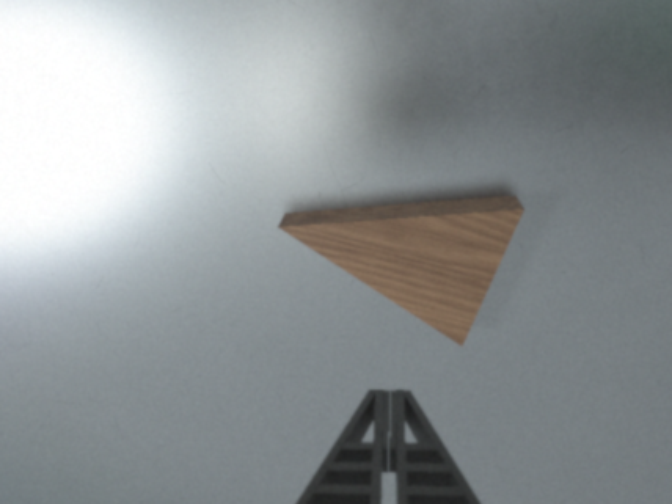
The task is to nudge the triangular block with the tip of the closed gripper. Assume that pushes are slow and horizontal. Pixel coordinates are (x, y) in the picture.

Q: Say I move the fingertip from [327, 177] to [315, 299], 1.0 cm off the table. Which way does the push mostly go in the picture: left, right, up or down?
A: down

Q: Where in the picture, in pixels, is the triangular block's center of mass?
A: [421, 256]

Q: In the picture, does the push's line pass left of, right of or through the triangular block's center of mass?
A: Left of it

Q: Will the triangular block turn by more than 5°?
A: Yes.
